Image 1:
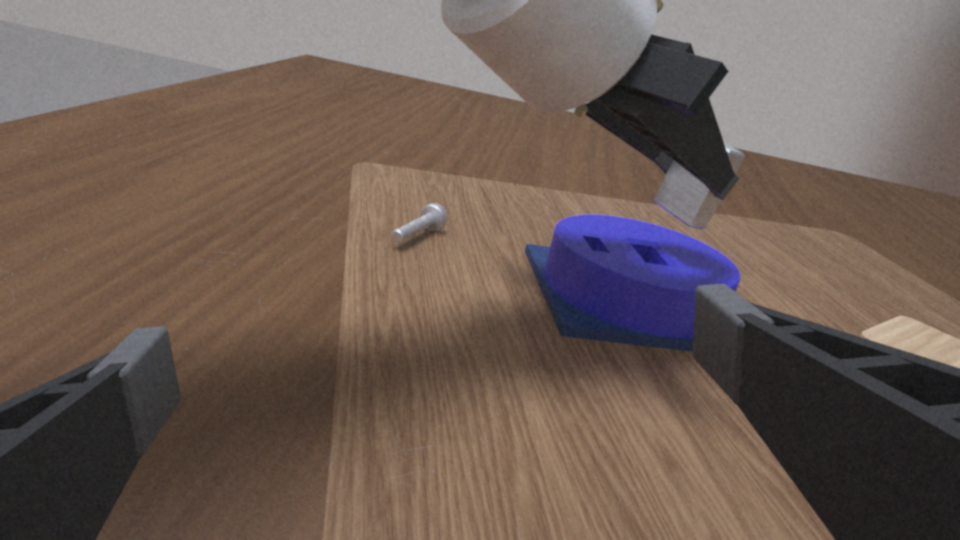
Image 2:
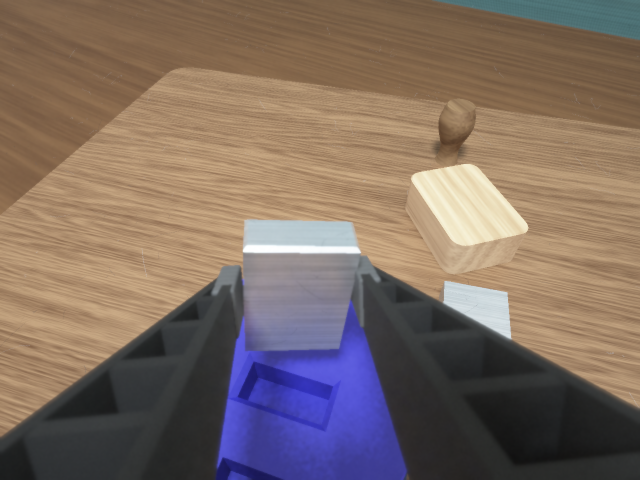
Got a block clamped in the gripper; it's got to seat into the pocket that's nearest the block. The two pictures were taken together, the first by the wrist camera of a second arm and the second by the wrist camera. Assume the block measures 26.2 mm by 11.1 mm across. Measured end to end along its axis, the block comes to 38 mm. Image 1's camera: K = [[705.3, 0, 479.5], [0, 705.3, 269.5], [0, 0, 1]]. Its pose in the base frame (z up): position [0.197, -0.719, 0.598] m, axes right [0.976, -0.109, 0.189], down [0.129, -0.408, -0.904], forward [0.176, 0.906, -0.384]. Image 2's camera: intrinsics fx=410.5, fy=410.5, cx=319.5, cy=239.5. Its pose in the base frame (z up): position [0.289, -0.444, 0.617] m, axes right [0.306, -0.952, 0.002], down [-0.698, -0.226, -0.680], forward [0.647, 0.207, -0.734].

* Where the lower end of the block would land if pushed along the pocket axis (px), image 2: (294, 366)
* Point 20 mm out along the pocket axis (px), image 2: (280, 358)

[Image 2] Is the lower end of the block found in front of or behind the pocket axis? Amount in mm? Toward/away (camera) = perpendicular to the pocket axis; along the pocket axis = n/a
Behind, 6.8 mm
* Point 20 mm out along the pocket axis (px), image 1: (663, 212)

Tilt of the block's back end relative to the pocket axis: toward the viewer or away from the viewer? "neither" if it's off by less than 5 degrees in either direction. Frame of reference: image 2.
Away

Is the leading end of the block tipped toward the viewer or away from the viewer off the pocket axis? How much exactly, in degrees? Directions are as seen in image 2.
Toward, 6.2 degrees
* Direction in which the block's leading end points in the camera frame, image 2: [-0.11, 0.76, 0.64]
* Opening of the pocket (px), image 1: (651, 251)
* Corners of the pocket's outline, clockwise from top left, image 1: (630, 239), (653, 242), (673, 265), (648, 261)

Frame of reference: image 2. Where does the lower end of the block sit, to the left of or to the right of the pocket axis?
Right

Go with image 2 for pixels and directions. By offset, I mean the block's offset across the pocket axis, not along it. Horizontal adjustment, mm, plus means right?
-3.7 mm

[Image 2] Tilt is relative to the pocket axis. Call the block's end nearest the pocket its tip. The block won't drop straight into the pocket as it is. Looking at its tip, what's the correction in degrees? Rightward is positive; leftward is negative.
+7.2°

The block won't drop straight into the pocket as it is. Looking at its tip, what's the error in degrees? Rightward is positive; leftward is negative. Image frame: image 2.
-7.2°
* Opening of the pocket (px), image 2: (285, 388)
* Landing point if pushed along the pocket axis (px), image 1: (666, 254)
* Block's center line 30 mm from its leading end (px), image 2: (299, 259)
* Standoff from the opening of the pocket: 19.9 mm
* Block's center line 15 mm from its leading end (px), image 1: (693, 187)
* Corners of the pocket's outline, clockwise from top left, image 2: (253, 358), (333, 383), (321, 422), (236, 394)

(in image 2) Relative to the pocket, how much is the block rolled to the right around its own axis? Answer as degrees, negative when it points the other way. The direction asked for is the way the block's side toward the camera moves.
+23.4
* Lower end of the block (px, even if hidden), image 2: (291, 335)
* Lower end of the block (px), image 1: (678, 215)

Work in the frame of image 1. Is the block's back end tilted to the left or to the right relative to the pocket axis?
Right

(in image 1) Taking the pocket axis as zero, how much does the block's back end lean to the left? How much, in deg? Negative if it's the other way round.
-9.5

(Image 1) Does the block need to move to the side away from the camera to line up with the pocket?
No

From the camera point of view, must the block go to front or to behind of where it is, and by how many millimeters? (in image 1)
To front, 3.2 mm
